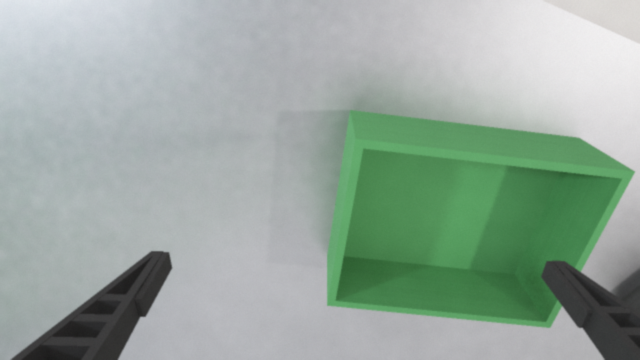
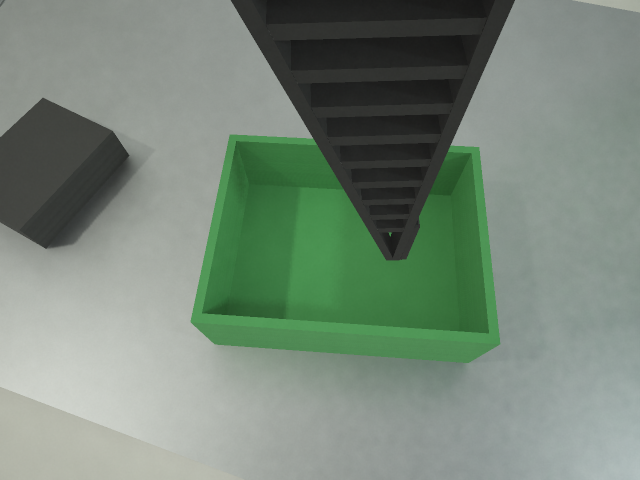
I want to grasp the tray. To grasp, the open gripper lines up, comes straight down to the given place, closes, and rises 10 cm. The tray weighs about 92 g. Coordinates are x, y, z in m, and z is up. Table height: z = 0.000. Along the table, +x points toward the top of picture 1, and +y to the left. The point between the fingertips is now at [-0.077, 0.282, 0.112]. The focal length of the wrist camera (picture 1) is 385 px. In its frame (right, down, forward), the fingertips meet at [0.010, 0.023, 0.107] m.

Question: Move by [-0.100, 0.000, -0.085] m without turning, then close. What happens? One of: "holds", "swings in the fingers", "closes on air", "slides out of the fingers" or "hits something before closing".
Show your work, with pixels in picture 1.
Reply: Open fingertips: [251, 302] and [425, 306]
Their height above the table: 0.026 m
Way in: clear.
Between the pads: nothing. They close 0.006 m to the side of it.
Answer: closes on air

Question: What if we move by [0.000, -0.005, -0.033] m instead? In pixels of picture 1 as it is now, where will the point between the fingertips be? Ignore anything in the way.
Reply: [363, 204]

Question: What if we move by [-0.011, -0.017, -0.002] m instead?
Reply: [411, 291]
